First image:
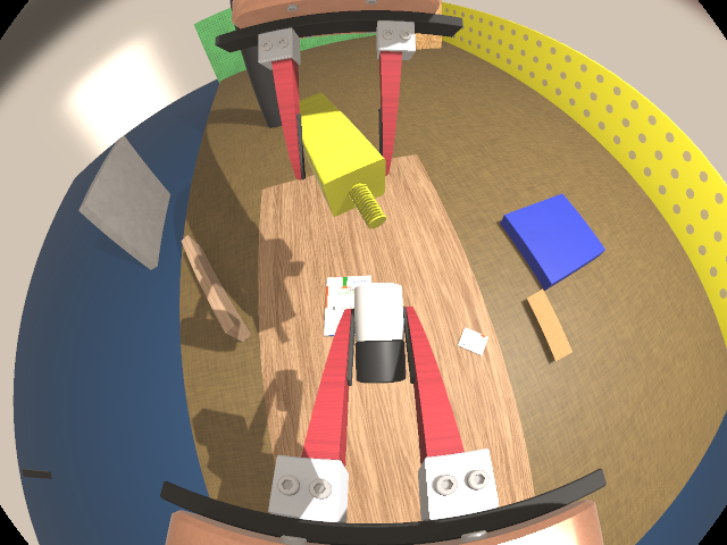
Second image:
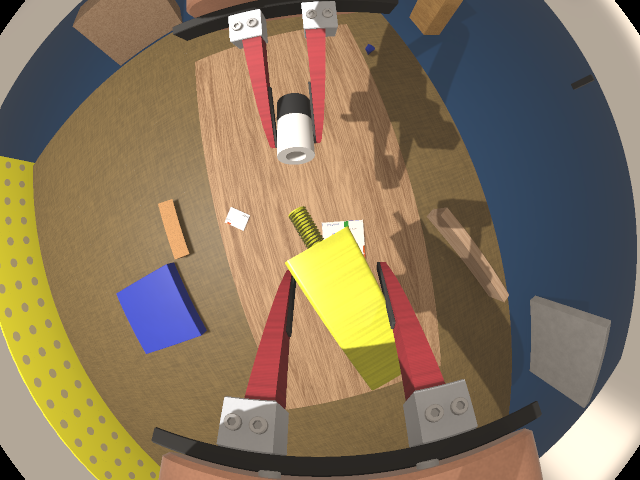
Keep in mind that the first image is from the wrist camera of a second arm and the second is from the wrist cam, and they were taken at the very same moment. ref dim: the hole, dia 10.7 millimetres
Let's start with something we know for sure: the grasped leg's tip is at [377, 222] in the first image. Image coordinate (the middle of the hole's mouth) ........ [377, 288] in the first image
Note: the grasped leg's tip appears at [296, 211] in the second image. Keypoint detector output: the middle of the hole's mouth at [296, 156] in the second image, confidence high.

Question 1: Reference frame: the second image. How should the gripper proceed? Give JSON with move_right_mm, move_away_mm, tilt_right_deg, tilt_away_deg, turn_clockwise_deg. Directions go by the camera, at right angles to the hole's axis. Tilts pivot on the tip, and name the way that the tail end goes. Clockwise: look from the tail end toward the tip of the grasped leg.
{"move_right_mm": 1.2, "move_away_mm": 0.1, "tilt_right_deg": -25, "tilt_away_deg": 3, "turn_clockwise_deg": 0}

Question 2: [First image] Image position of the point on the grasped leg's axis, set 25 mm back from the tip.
[353, 183]

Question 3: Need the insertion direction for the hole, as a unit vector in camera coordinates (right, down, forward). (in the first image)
[0.03, 0.96, -0.29]

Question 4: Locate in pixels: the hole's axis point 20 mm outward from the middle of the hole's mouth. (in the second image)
[298, 191]

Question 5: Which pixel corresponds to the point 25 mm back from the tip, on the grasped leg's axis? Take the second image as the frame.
[322, 256]

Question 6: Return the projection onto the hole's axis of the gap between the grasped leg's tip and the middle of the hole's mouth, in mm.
30.3

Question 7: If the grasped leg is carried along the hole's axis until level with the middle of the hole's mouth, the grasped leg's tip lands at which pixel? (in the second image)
[293, 156]

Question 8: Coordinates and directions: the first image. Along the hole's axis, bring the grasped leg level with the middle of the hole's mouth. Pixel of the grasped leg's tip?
[380, 288]
